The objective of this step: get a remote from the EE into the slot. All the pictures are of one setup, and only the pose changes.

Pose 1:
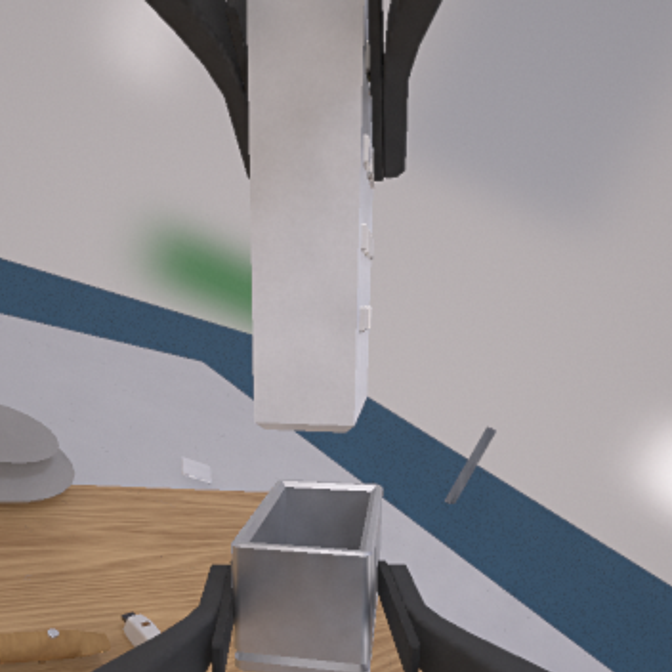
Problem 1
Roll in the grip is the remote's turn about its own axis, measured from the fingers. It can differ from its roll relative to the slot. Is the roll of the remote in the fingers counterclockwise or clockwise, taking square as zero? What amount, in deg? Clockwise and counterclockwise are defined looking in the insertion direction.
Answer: 0°
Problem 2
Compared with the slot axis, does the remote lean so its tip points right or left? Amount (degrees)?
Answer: 0°
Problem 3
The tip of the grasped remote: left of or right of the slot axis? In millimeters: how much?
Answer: 0 mm
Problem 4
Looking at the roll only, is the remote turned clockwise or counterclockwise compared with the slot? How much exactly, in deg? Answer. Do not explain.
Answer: 0°
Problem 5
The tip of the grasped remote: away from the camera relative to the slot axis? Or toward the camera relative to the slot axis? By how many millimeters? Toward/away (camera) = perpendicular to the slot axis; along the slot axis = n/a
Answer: 0 mm

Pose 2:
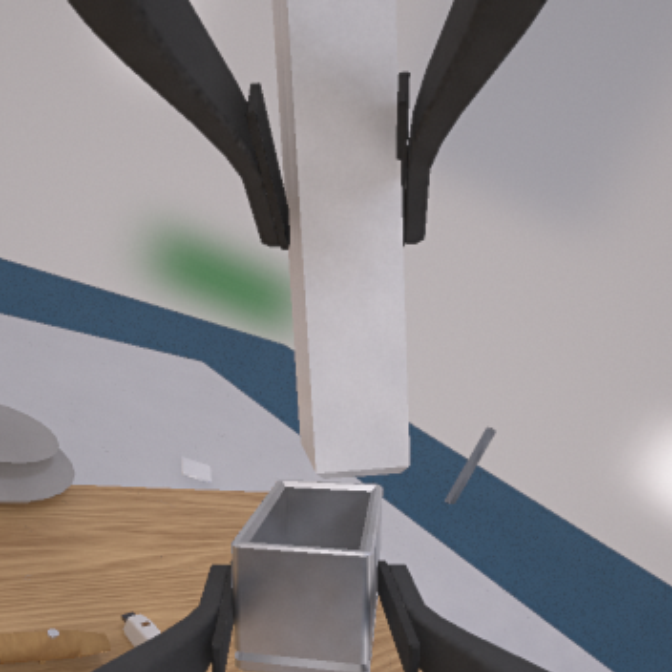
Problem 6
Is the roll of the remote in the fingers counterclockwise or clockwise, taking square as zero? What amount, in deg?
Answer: counterclockwise, 14°
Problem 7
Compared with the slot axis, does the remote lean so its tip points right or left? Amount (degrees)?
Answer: right, 4°
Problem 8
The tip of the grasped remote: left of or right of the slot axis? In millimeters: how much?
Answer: right, 6 mm
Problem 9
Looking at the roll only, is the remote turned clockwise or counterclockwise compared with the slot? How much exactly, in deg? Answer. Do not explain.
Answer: counterclockwise, 14°
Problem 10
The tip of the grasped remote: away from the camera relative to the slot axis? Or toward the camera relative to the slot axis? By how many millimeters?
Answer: away, 5 mm

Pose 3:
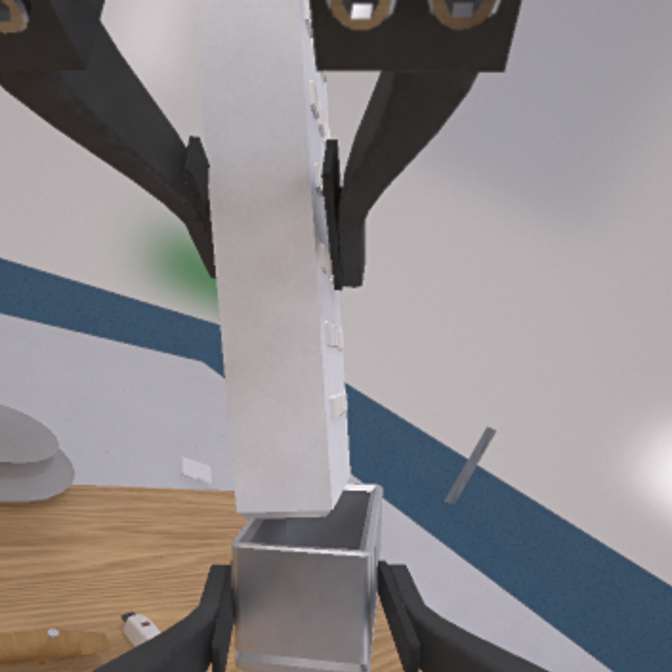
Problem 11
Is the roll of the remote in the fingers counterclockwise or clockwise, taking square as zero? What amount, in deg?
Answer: clockwise, 1°
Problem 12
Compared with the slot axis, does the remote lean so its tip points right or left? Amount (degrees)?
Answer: right, 4°
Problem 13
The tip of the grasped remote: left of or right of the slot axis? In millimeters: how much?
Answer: left, 3 mm
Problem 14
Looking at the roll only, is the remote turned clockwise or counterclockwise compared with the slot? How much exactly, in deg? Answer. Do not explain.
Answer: 0°
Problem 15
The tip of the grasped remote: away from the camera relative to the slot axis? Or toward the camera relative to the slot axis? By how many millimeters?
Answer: toward, 1 mm

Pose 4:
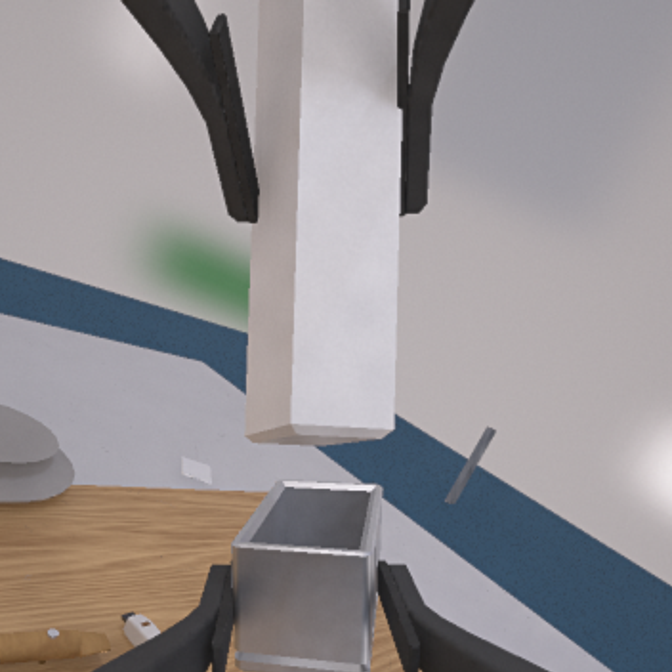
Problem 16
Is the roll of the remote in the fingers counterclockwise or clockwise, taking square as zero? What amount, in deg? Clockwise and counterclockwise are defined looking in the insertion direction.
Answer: counterclockwise, 27°
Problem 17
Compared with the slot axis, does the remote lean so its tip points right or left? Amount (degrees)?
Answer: left, 1°
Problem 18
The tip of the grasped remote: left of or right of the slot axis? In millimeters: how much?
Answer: left, 1 mm
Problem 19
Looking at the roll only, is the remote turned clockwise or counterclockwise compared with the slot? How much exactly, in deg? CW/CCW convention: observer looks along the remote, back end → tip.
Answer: counterclockwise, 27°
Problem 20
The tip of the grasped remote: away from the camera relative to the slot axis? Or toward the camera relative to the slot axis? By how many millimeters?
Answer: toward, 9 mm

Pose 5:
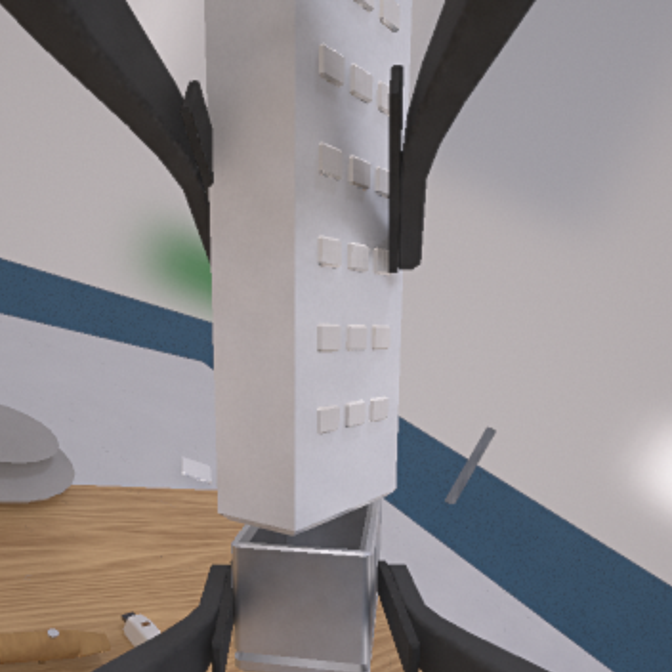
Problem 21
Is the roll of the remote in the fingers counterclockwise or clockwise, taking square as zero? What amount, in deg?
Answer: clockwise, 27°
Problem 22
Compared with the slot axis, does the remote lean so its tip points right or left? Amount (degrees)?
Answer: 0°
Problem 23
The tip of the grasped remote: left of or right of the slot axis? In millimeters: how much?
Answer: left, 1 mm
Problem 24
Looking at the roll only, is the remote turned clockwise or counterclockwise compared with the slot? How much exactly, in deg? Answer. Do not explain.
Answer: clockwise, 27°
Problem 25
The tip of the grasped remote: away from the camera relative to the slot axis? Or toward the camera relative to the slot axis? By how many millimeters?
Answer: toward, 7 mm

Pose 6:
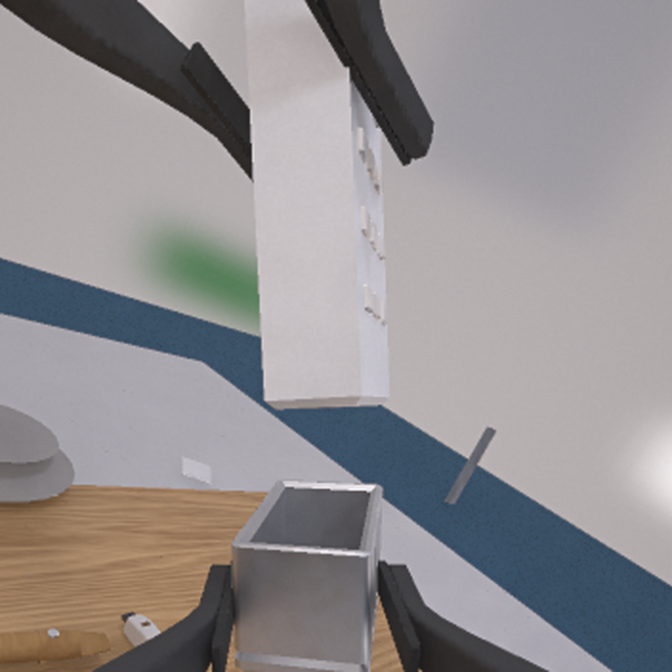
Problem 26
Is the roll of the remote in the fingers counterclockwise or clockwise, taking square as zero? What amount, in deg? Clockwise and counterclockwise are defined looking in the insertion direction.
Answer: counterclockwise, 25°
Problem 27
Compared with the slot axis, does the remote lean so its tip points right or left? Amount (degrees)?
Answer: right, 3°
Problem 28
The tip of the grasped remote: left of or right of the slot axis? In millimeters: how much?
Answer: right, 3 mm
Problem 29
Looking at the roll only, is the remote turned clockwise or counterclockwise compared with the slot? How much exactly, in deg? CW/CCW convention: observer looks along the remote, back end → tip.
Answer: clockwise, 6°
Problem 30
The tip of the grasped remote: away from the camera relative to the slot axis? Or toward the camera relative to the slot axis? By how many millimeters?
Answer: away, 1 mm

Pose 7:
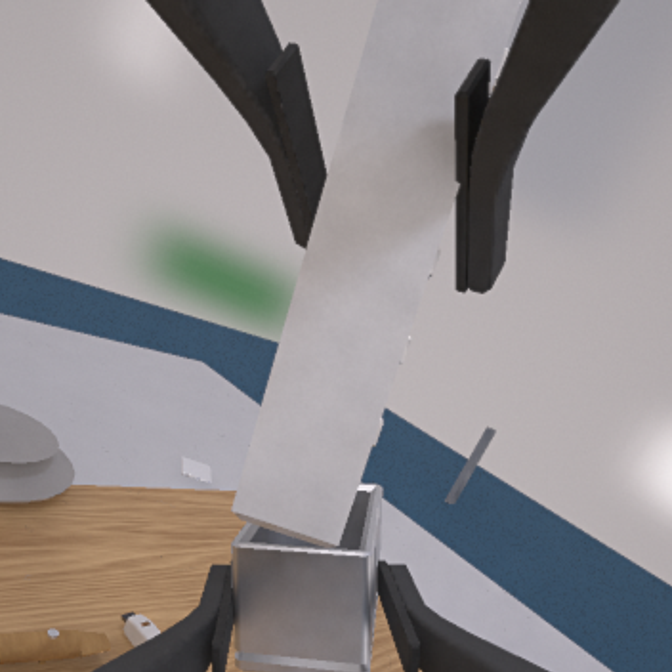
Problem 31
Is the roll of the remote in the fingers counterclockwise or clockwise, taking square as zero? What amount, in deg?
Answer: counterclockwise, 21°
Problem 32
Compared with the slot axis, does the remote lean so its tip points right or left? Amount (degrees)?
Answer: left, 17°
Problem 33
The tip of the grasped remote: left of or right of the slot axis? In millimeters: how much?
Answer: left, 4 mm
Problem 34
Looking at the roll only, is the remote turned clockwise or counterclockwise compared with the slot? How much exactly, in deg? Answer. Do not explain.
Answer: counterclockwise, 3°
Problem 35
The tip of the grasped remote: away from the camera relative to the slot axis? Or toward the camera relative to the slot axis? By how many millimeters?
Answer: toward, 13 mm

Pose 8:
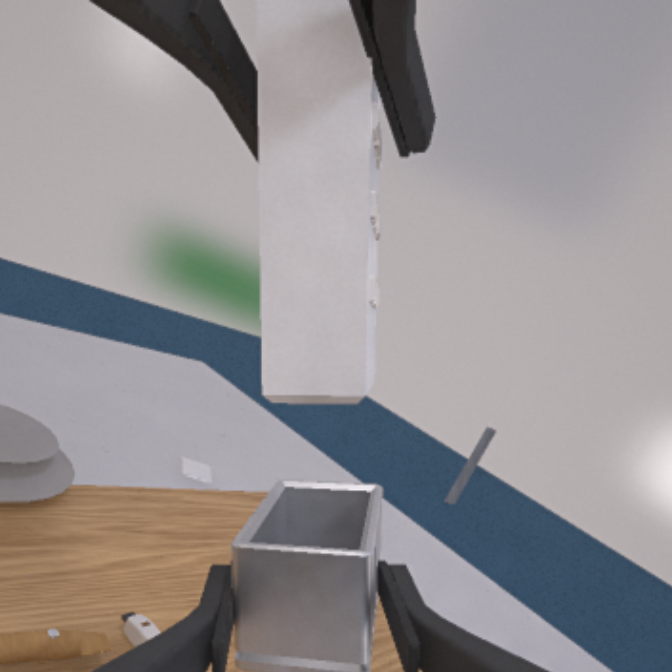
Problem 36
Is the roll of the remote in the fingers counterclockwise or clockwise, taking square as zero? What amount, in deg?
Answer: counterclockwise, 16°
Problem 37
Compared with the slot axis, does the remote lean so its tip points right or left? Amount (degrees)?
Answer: 0°
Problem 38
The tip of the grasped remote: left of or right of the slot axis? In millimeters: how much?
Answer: right, 1 mm
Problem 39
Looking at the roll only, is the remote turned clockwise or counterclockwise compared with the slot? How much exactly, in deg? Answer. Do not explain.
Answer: 0°
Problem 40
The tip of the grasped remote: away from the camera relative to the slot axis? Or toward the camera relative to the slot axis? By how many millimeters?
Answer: toward, 2 mm
